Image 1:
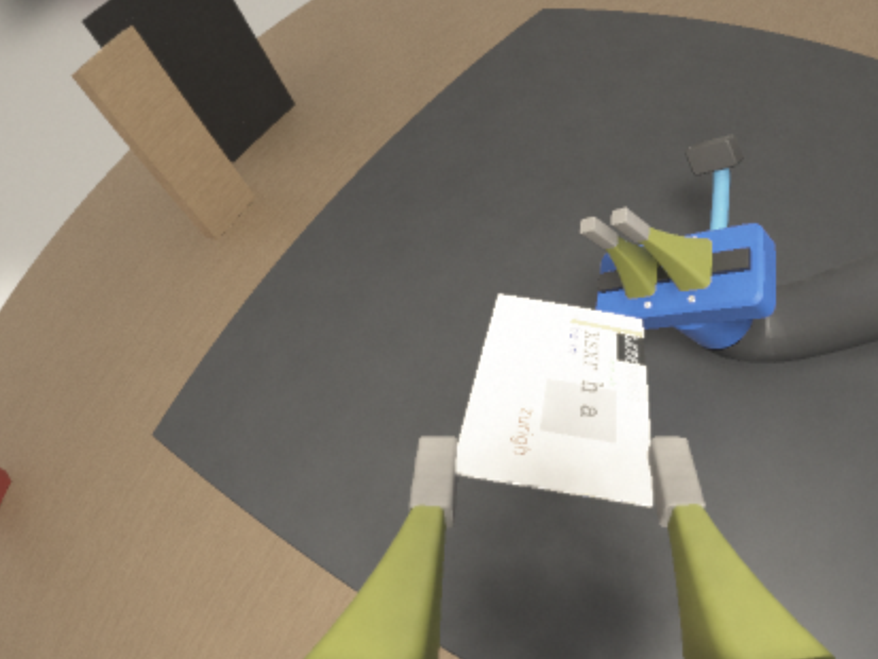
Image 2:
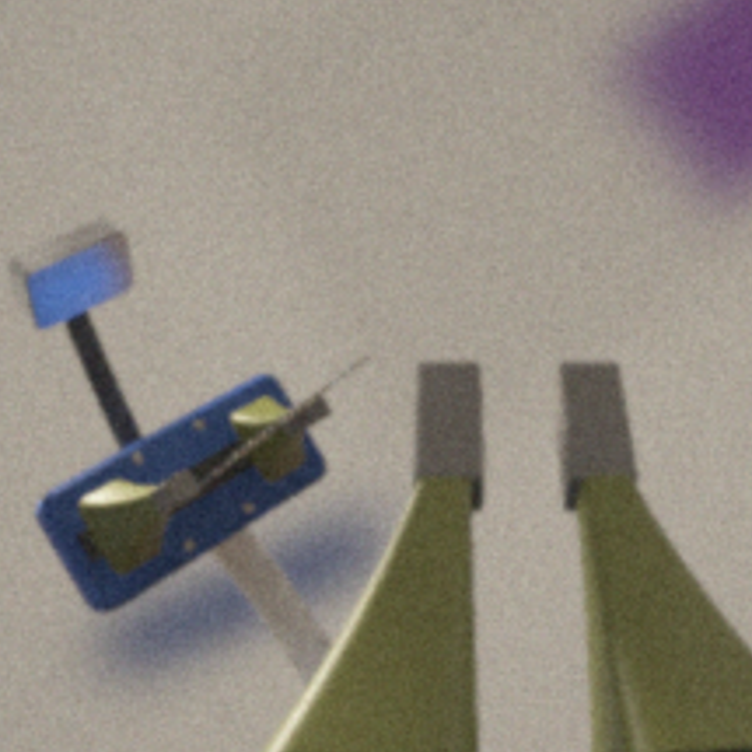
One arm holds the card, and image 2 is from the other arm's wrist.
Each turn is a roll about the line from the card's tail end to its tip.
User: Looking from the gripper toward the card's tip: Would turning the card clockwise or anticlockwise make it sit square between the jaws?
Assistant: anticlockwise

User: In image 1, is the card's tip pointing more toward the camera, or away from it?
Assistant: away
